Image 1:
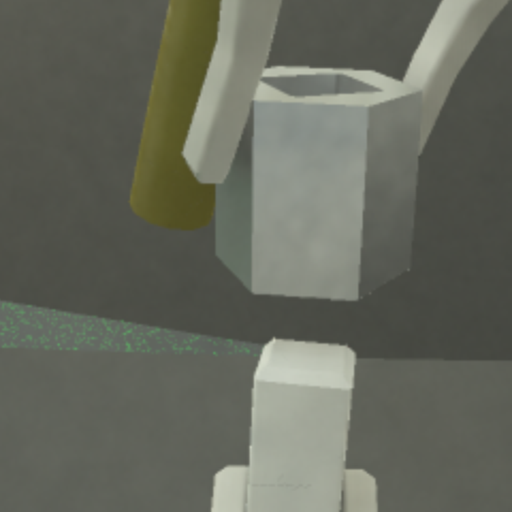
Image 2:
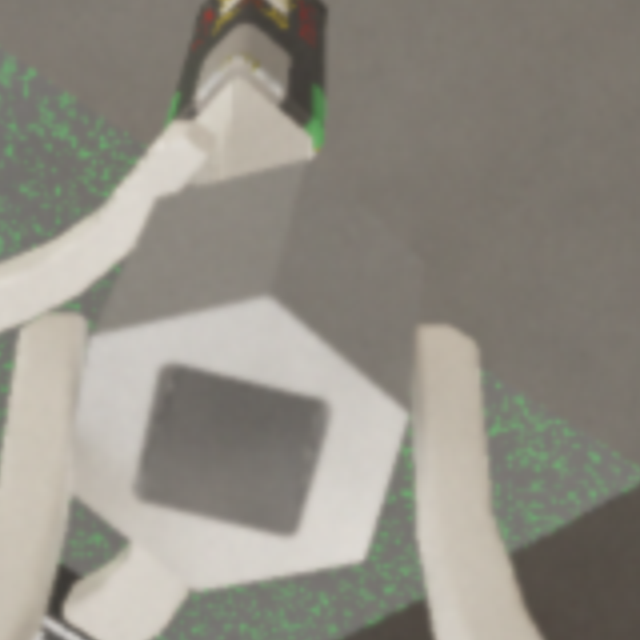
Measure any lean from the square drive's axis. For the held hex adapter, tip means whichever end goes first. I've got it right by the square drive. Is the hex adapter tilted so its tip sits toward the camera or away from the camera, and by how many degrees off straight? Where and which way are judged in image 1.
Tip away from the camera, 6°
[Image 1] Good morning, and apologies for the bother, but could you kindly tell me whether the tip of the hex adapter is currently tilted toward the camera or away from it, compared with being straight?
Away
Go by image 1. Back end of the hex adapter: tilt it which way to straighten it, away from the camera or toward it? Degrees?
Away from the camera, 6°
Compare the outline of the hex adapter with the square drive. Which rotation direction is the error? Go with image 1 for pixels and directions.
Counterclockwise
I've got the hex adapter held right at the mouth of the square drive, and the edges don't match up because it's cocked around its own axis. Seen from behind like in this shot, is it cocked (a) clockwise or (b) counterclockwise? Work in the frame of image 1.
b
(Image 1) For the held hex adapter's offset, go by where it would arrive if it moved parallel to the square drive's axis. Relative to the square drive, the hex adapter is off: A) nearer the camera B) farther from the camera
B
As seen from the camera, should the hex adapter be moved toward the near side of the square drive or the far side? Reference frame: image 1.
near
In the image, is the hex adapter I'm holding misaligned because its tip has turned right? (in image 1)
Yes
